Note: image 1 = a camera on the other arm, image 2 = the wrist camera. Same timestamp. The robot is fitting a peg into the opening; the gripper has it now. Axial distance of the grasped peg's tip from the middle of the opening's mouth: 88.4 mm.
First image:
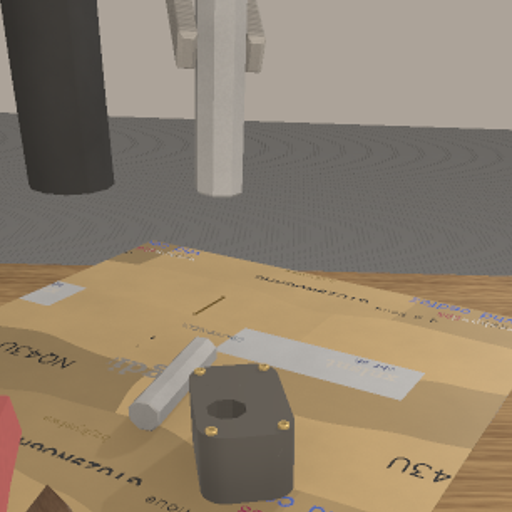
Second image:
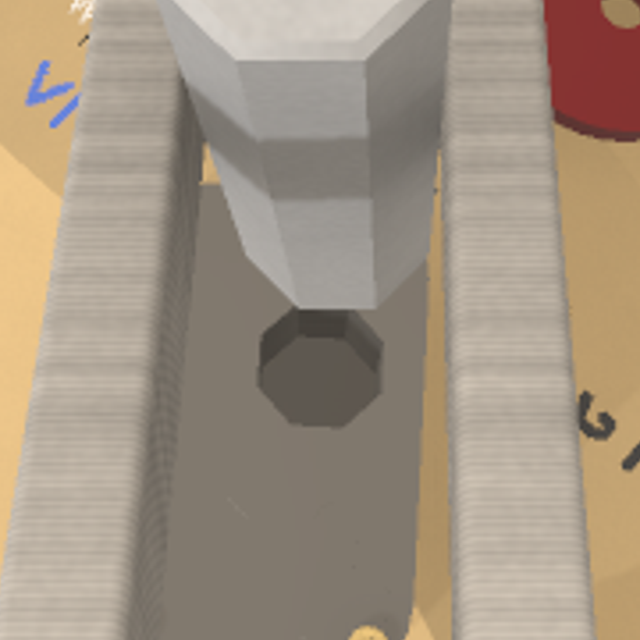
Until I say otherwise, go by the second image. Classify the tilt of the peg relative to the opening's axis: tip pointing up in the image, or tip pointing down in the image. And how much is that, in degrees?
up, 1°
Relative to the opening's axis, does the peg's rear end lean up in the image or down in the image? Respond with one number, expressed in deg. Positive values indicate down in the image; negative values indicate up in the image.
+1
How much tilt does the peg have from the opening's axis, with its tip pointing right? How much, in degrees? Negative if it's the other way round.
+3
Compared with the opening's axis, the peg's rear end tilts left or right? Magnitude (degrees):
left, 3°
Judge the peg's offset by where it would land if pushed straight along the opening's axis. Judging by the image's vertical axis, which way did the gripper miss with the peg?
Down
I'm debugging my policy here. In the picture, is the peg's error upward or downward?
Downward
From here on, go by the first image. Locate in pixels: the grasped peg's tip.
(218, 192)
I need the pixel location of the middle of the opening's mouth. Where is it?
(226, 409)
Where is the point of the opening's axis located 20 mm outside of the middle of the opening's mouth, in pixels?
(224, 365)
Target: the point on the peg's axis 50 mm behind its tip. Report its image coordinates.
(220, 34)
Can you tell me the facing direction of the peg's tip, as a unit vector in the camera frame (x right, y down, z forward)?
[-0.08, 0.85, 0.52]
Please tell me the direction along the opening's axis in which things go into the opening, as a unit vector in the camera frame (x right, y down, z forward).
[-0.04, 0.84, 0.54]
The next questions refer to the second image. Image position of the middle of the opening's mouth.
(321, 364)
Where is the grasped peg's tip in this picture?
(338, 222)
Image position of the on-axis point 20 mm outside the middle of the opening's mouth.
(324, 338)
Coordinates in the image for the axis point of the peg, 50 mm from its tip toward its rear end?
(318, 54)
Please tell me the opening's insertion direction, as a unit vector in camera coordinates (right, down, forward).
[-0.05, 0.30, 0.95]
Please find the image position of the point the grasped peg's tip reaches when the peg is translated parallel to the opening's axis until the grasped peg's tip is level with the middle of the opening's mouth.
(319, 375)
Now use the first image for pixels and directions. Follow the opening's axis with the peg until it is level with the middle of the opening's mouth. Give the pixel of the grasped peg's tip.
(226, 407)
